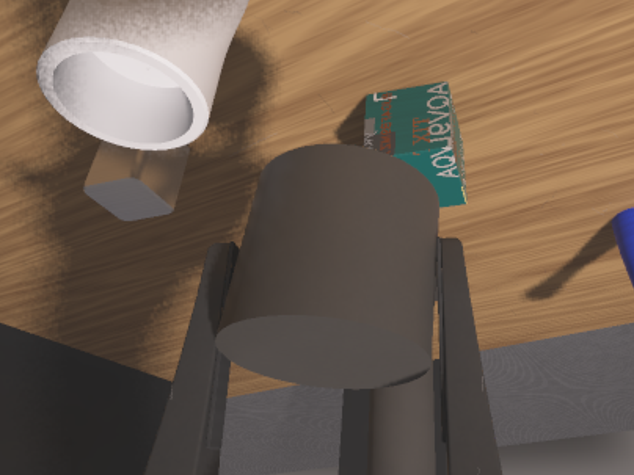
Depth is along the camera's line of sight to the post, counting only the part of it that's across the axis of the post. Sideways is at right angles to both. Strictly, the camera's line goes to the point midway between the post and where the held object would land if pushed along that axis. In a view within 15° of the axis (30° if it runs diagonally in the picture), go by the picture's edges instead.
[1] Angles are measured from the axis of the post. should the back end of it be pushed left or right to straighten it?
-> right
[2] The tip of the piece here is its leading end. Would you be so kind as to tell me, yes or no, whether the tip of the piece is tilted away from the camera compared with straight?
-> No
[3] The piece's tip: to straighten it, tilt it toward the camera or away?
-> Away, by 2°.
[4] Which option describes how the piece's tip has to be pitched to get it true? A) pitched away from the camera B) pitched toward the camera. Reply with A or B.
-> A
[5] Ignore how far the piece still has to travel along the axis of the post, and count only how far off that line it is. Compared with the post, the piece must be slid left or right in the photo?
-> Left
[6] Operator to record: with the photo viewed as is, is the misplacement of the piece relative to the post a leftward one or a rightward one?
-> Rightward
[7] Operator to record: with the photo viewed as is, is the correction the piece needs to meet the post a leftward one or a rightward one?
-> Leftward
